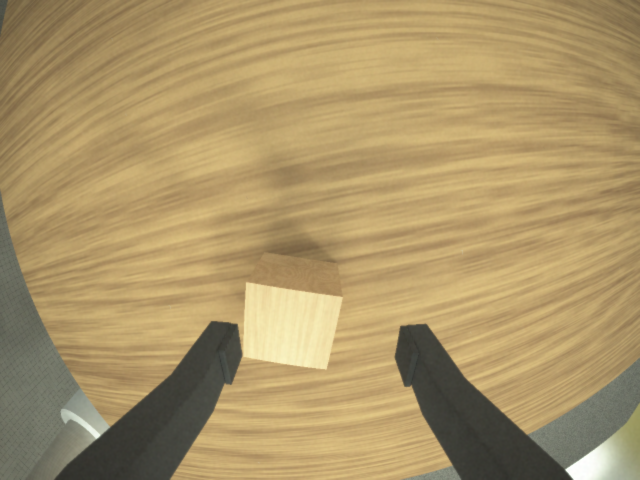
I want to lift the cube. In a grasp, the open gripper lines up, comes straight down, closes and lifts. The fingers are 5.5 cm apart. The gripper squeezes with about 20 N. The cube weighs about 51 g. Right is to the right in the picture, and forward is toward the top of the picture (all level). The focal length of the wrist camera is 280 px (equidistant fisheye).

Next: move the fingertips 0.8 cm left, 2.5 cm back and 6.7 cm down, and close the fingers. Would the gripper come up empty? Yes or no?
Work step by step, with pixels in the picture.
Open fingertips: (260, 309) and (352, 311)
Their height above the table: 1.1 cm
Way in: a finger hits the cube at (247, 350).
Answer: Yes

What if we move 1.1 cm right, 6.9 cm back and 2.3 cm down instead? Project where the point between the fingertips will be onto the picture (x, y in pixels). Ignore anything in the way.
(339, 415)

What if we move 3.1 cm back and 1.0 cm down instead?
(319, 384)

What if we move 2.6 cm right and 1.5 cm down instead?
(383, 319)

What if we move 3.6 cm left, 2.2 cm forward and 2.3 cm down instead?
(228, 259)
